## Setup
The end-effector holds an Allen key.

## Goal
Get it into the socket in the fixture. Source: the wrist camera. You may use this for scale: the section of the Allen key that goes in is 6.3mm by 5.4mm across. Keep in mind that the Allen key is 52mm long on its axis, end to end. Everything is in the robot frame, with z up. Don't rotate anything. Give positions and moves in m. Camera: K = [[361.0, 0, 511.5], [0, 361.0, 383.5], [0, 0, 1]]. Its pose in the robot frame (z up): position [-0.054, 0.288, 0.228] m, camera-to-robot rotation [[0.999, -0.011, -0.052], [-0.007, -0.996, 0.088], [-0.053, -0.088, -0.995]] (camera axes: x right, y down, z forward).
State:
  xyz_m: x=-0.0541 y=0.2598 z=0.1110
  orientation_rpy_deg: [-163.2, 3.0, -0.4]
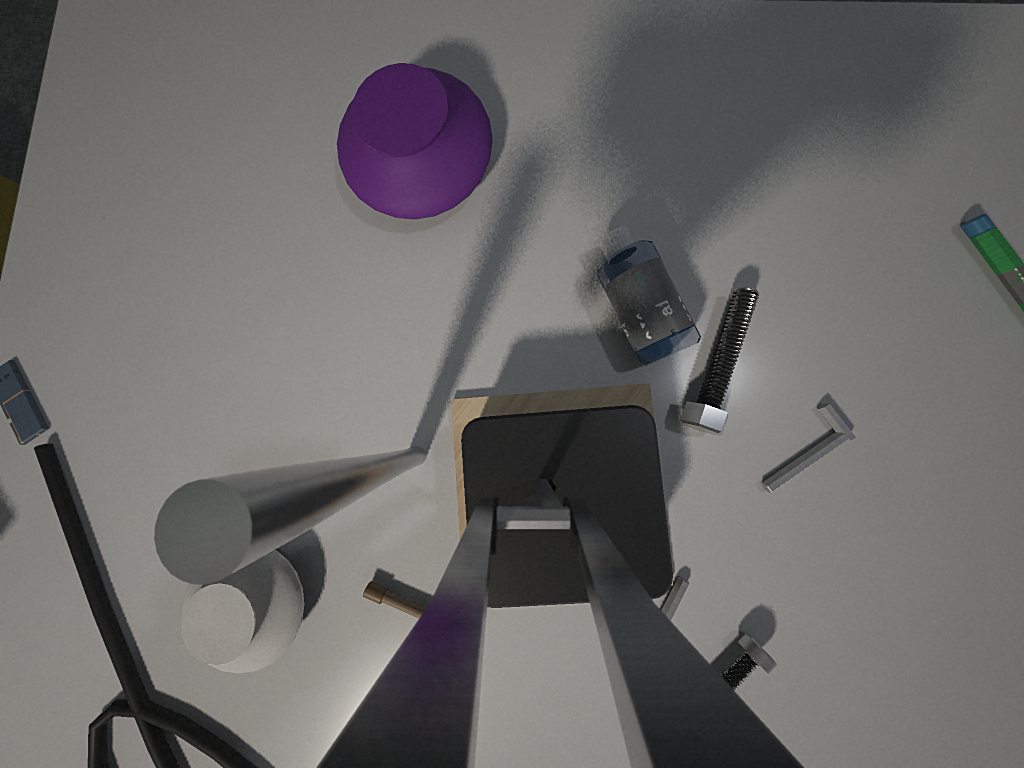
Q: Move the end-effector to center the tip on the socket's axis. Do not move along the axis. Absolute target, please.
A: x=-0.0519 y=0.2585 z=0.1110

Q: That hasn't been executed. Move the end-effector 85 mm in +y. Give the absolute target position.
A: x=-0.0541 y=0.3448 z=0.1110

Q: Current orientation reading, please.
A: [-163.2, 3.0, -0.4]
